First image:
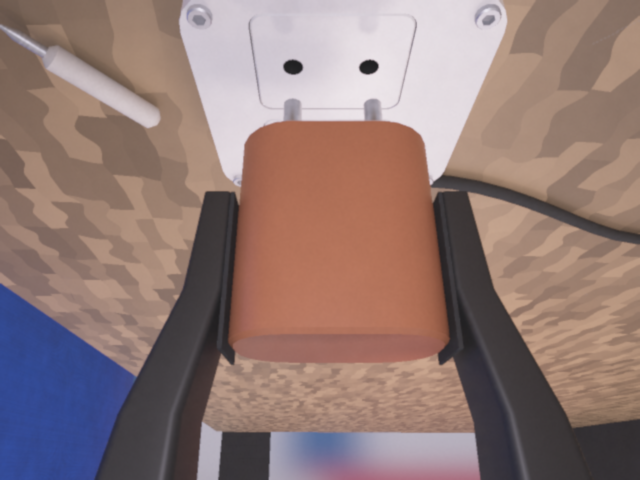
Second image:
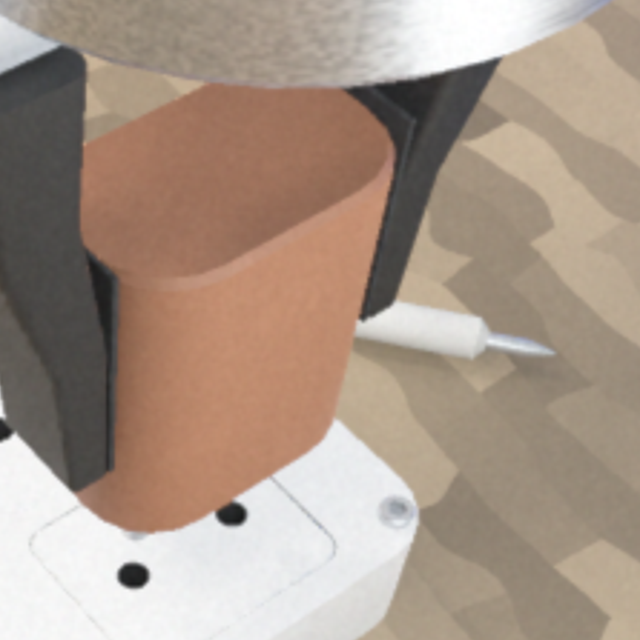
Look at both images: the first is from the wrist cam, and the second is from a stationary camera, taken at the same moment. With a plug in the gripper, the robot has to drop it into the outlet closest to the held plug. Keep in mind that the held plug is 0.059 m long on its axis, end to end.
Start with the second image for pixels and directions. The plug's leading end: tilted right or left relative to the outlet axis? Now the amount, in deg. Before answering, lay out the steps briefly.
Leading end at (187, 498)
50 mm back along its center line: (215, 231)
If it were straight, that would be at (215, 231)
The difference has a component of 0.0 px right
At about 8.88 px/mm, that's 0.0 / 8.88 = 0.0 mm
Its rear end leans asin(0.0 / 50) = 0° that way
Answer: 0 degrees
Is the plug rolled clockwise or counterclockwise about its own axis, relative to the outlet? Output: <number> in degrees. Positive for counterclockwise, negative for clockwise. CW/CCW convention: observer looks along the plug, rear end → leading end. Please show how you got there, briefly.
Across its leading end, its midline runs from (123, 537) to (249, 460)
Matched to the outlet, that would run from (123, 537) to (249, 460)
So it's rolled about 0°
Answer: 0
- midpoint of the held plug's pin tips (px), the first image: (332, 103)
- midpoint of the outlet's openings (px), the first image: (331, 67)
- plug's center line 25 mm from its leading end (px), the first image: (334, 192)
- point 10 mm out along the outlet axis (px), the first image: (331, 97)
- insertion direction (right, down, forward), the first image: [0.00, -0.90, 0.44]
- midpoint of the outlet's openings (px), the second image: (183, 544)
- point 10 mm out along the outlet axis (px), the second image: (187, 504)
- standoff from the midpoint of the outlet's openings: 11.8 mm
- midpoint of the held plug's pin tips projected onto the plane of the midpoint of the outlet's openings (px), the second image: (182, 545)
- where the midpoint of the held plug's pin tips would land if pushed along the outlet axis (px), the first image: (331, 66)
